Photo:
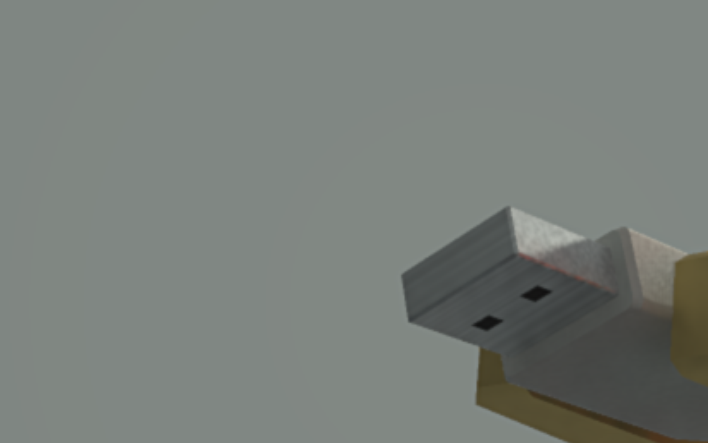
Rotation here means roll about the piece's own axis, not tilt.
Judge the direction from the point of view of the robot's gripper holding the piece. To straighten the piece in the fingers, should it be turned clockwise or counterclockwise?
counterclockwise
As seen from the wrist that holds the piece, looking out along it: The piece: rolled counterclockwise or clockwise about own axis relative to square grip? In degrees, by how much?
clockwise, 19°
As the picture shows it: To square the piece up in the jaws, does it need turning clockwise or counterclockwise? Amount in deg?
clockwise, 19°
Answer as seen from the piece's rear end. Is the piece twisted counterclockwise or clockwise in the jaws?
clockwise
